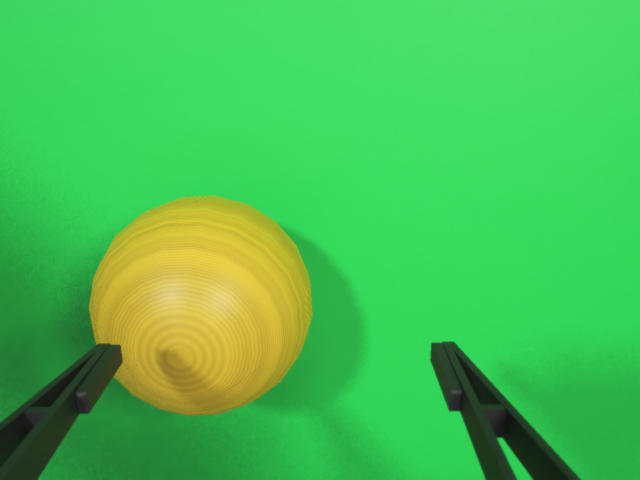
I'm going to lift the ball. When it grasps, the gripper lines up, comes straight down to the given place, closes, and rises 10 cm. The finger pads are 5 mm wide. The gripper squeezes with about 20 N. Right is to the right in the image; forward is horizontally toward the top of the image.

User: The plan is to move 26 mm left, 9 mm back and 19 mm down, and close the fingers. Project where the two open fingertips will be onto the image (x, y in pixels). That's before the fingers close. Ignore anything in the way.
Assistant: (51, 346) and (314, 345)

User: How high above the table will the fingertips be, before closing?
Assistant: 62 mm

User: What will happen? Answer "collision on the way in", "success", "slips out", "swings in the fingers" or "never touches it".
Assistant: slips out
